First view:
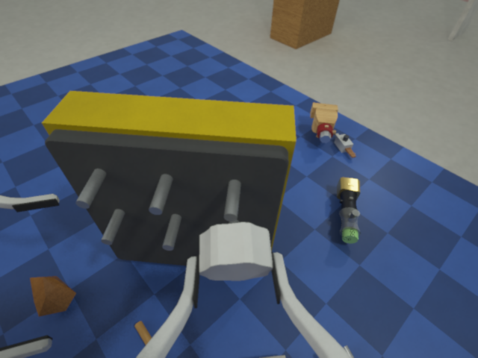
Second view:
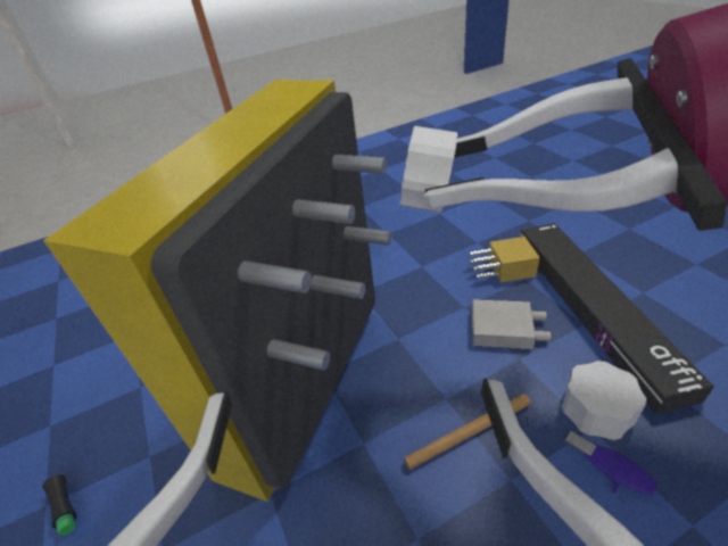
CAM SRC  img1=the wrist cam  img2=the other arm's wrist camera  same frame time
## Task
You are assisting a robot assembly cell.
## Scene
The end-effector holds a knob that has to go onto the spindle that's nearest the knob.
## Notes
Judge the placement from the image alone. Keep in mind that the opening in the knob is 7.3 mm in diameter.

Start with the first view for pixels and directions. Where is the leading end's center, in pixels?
(234, 235)

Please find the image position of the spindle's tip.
(230, 217)

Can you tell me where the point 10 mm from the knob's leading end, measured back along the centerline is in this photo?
(235, 255)

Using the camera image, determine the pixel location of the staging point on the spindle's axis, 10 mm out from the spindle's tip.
(228, 234)

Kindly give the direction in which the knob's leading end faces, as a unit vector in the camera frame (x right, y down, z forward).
[-0.05, -0.86, 0.52]

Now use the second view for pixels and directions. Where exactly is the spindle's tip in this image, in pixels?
(384, 165)

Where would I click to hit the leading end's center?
(407, 166)

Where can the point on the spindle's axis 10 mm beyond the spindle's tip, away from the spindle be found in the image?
(406, 167)

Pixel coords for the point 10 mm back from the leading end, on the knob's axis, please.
(430, 170)

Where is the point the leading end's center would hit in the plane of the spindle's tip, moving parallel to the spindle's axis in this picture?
(386, 165)

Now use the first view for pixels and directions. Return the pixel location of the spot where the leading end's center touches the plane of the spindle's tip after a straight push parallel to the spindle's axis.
(236, 219)

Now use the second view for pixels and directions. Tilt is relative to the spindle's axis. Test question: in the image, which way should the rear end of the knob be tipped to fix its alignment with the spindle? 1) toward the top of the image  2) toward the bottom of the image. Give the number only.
1

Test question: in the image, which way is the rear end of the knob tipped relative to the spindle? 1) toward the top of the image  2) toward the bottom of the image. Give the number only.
2

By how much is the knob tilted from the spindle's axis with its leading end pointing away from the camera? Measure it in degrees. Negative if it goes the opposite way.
-12

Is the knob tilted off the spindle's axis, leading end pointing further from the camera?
no

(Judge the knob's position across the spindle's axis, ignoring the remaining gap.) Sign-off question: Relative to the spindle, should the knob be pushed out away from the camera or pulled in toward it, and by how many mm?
In toward the camera, 3 mm

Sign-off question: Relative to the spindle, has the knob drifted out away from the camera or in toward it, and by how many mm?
Out away from the camera, 3 mm

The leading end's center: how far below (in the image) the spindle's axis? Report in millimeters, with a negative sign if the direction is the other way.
0

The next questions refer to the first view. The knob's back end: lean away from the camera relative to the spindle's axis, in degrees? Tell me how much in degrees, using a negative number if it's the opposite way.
10

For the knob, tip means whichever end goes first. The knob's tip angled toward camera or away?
toward
